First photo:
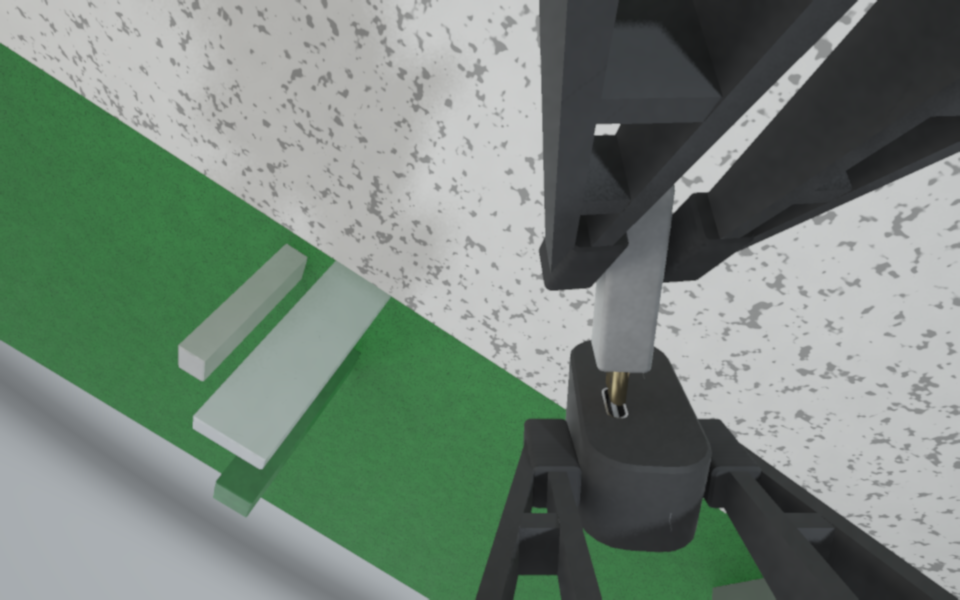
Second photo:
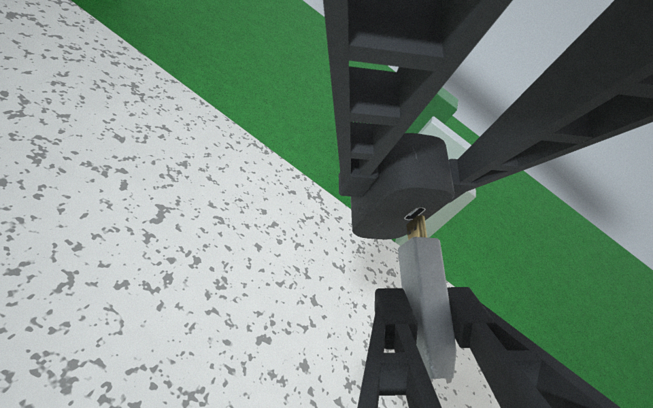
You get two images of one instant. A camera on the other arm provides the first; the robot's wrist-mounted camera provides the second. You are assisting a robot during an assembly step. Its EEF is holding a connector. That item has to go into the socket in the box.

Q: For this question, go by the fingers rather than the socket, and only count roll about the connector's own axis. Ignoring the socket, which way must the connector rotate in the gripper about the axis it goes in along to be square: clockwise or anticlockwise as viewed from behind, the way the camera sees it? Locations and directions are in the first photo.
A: anticlockwise
